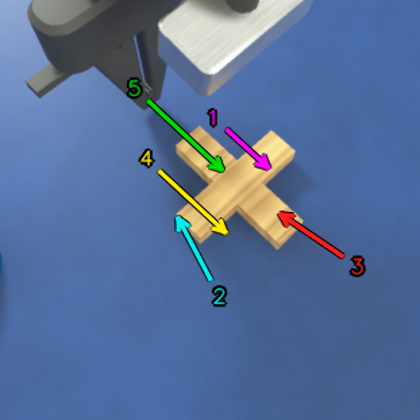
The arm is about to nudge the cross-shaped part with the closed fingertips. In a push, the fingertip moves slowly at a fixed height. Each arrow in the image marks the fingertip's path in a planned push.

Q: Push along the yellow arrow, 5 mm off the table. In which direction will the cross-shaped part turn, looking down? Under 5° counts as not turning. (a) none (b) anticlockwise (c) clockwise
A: b
